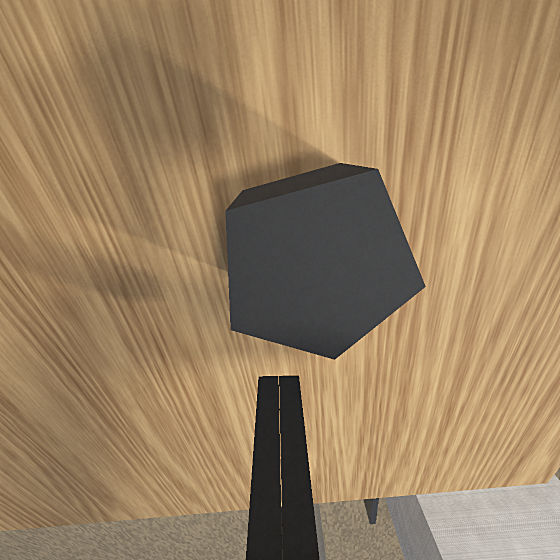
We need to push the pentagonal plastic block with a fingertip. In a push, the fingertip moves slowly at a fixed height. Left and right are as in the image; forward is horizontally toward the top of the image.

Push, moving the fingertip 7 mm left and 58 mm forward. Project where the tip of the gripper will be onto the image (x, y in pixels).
[258, 264]

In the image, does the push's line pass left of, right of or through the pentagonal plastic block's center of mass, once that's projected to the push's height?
Left of it

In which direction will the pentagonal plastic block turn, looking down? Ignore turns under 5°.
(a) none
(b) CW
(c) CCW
b
